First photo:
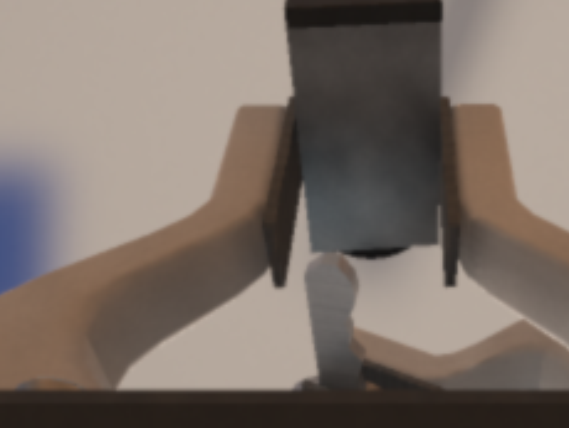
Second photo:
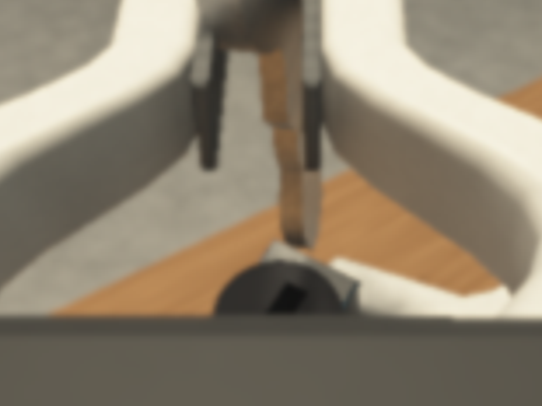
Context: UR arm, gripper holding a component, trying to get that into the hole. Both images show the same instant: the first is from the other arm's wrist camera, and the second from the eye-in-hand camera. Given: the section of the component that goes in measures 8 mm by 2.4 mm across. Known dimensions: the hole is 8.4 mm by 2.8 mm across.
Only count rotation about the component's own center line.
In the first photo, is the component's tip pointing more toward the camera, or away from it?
toward
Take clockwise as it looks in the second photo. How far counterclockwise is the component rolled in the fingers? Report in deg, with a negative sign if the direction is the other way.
-13
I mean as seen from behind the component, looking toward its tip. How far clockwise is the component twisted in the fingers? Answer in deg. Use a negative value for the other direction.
13
